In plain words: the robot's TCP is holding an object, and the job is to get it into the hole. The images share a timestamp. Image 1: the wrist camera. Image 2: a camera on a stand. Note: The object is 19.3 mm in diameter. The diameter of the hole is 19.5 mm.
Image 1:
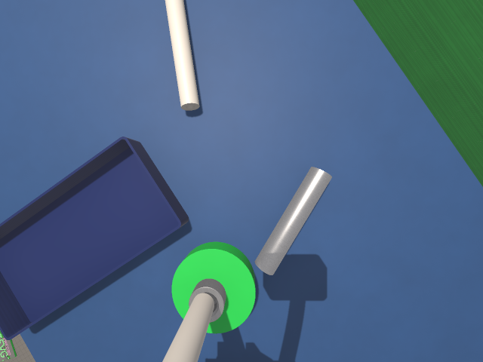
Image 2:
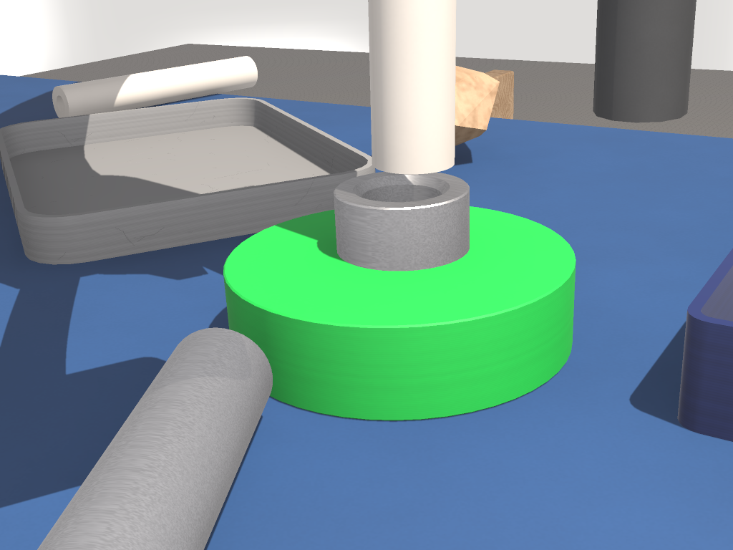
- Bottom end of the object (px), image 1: (203, 304)
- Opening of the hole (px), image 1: (206, 305)
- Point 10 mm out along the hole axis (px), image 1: (203, 312)
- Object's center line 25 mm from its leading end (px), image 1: (195, 325)
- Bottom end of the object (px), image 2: (413, 163)
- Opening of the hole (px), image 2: (401, 187)
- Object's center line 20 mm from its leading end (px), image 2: (412, 77)
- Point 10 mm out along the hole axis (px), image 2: (400, 147)
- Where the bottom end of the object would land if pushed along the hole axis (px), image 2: (414, 193)
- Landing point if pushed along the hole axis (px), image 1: (205, 298)
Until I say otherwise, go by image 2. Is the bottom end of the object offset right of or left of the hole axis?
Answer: Right
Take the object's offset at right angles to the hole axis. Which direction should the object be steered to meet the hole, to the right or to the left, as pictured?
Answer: It should be steered to the left.
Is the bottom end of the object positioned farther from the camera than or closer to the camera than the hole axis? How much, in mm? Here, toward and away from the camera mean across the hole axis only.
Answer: 4.9 mm closer
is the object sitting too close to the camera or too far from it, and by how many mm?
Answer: too close to the camera, 4.9 mm
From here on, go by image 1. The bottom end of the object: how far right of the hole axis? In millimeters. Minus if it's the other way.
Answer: -2.5
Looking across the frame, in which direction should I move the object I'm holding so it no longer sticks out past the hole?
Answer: To the right.
